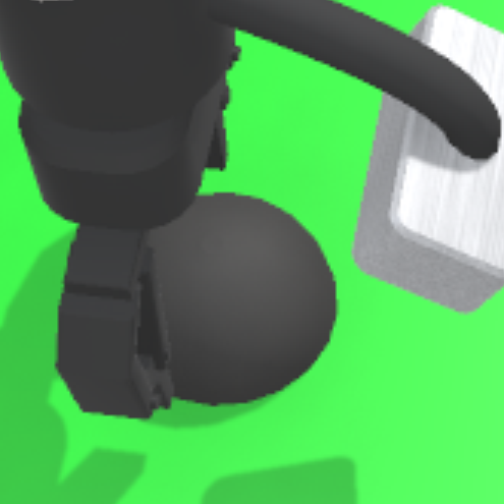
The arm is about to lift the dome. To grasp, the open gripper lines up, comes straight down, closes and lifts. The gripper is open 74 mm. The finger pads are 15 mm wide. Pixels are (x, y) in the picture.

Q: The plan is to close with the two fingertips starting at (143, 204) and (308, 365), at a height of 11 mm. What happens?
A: It's held firmly, and lifts cleanly.
